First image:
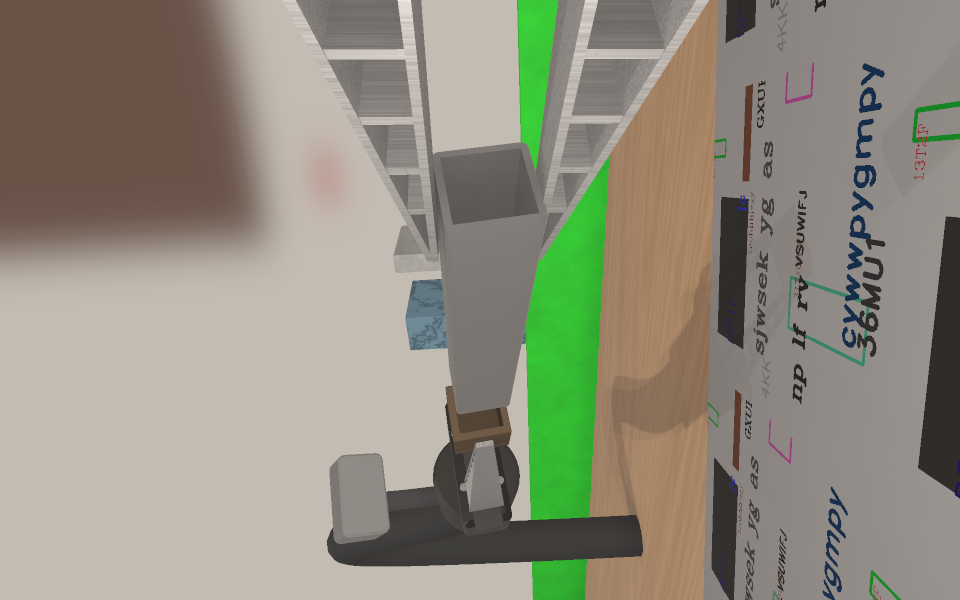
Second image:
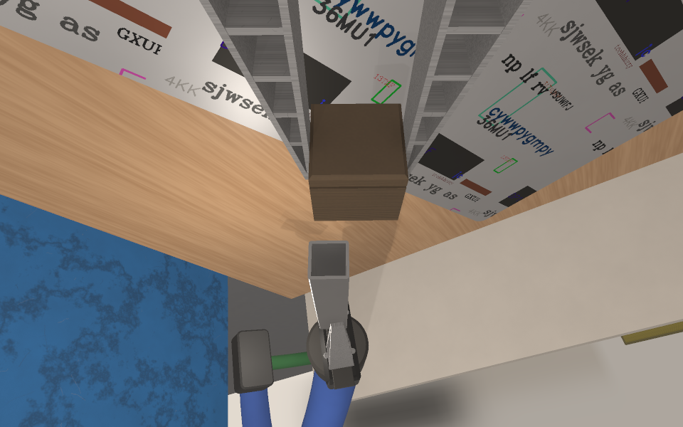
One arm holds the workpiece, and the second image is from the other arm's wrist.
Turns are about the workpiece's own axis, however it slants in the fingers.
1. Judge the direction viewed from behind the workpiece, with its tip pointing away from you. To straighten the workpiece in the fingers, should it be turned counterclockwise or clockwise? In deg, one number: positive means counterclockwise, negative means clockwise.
-8.5

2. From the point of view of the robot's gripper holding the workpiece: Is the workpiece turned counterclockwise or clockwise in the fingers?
counterclockwise
